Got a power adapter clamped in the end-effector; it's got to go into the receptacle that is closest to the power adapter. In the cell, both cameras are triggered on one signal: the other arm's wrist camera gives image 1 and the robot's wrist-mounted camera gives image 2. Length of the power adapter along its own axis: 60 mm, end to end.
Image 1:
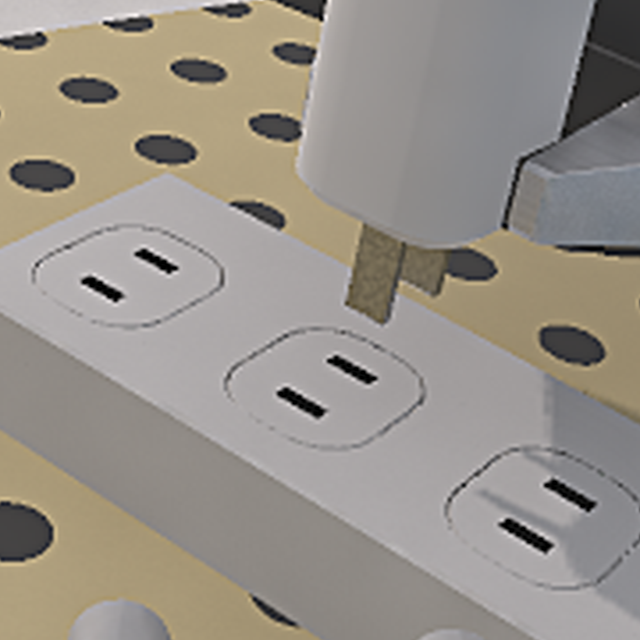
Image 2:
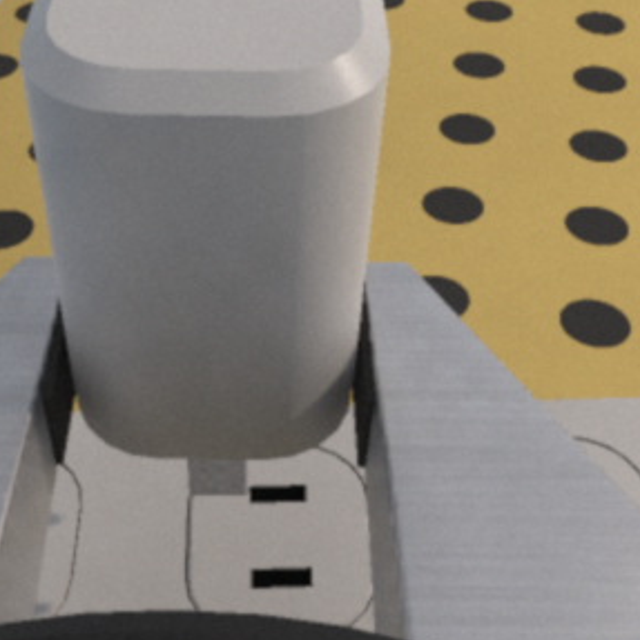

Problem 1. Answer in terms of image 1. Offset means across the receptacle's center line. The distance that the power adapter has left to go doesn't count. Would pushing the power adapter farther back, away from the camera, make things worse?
No
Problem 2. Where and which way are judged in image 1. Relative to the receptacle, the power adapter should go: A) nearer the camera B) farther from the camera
B
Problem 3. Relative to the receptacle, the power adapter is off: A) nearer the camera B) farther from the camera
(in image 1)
A
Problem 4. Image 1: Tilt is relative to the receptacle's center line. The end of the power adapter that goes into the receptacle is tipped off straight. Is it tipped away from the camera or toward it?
toward
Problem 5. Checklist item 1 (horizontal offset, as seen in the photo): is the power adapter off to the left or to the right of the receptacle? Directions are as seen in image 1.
Right
